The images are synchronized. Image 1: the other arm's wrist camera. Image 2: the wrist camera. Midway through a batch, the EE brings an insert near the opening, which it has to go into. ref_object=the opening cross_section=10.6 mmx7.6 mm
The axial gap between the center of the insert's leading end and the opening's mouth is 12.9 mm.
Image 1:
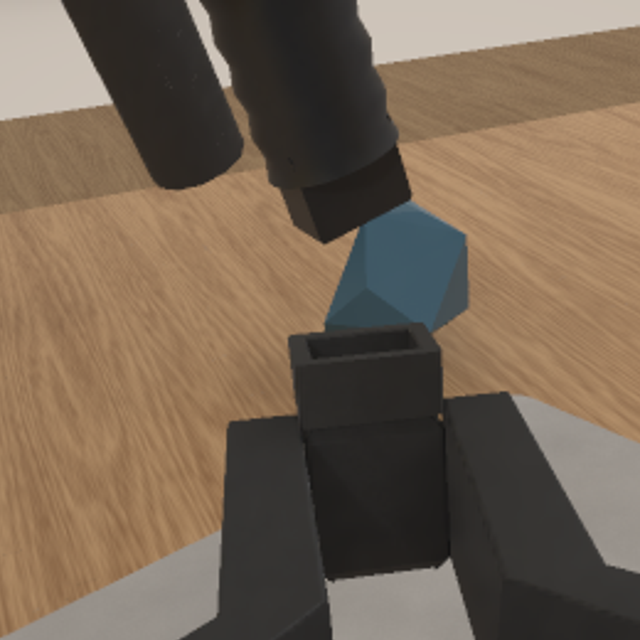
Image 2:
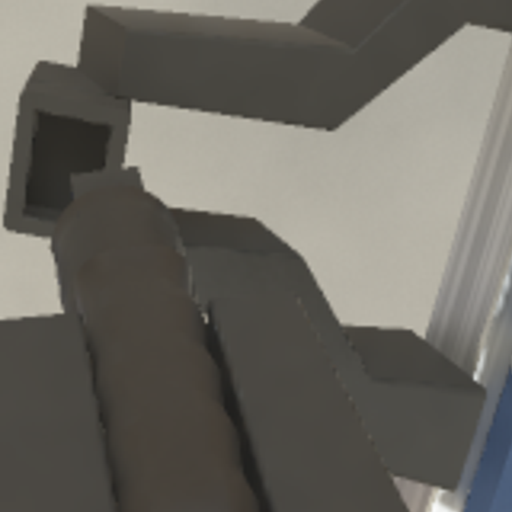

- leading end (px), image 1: (353, 214)
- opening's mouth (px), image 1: (361, 342)
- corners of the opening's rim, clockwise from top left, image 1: (306, 338), (407, 327), (420, 347), (311, 358)
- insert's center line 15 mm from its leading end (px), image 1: (291, 36)
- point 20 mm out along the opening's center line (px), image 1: (343, 122)
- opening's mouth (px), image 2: (65, 171)
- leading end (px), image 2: (108, 212)
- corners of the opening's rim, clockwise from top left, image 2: (36, 111), (111, 126), (94, 229), (22, 215)
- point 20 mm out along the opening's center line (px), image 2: (55, 218)
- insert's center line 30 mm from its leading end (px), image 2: (154, 413)
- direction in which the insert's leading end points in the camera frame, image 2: [-0.16, -0.70, 0.69]
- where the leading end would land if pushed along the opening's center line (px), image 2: (111, 183)
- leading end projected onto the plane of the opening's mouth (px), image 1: (365, 356)
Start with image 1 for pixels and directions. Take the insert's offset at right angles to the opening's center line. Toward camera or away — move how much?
5 mm away from the camera.
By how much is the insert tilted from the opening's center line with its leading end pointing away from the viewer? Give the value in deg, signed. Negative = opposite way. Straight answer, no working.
13
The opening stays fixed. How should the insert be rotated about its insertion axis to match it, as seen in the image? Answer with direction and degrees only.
clockwise 17 degrees
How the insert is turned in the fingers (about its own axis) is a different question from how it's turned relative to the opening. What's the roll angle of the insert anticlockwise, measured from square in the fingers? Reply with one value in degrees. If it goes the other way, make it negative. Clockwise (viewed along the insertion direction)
3
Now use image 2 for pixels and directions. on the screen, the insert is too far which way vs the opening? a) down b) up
a
